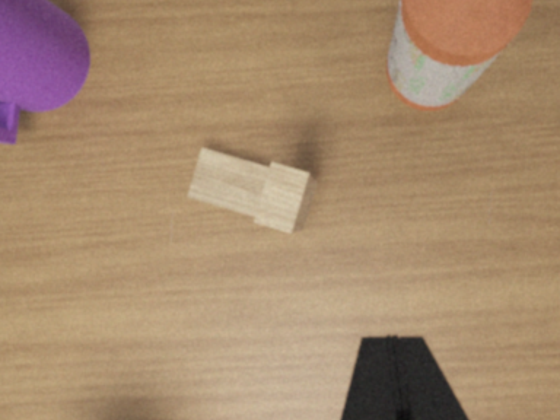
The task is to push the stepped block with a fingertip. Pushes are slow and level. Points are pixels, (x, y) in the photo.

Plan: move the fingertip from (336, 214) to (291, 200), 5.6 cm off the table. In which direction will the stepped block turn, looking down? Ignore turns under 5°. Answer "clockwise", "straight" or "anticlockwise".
straight
